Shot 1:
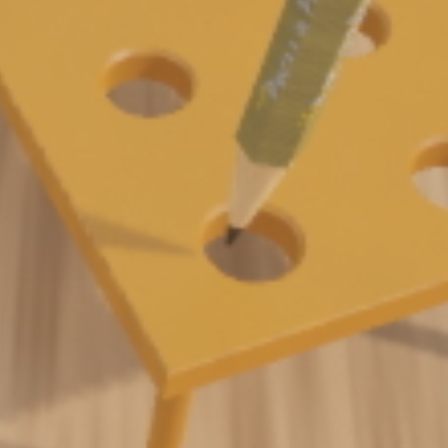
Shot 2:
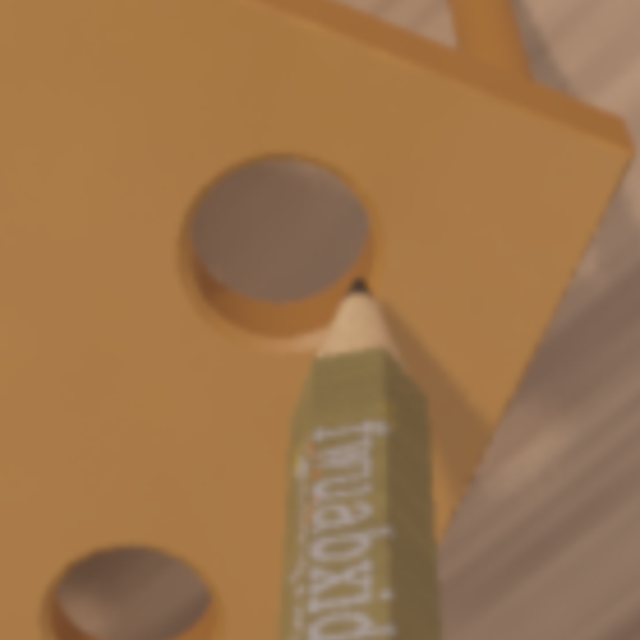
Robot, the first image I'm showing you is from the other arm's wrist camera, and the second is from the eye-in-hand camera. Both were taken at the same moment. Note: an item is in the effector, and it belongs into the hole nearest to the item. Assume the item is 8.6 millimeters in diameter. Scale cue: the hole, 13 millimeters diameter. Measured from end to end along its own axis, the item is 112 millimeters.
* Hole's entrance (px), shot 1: (251, 240)
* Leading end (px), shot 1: (228, 244)
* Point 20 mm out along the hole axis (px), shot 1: (276, 139)
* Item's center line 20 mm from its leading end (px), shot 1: (269, 143)
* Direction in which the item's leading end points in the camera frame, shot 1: [-0.07, 0.54, 0.84]
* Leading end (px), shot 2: (359, 283)
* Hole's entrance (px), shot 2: (282, 256)
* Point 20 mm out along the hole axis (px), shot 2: (292, 403)
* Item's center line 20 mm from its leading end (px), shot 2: (359, 407)
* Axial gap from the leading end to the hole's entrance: 3 mm
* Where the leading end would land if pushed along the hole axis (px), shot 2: (356, 259)
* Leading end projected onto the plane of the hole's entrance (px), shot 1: (224, 260)

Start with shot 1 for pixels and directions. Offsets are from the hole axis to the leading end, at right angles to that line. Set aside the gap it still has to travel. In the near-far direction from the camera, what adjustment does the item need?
Move it farther from the camera.

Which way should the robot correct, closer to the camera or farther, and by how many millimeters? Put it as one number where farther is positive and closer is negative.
+4 mm

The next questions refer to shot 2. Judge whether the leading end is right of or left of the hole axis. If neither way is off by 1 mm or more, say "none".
Right

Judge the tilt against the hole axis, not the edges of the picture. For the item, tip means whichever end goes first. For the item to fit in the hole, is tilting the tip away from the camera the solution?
No

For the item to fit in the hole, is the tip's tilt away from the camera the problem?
Yes
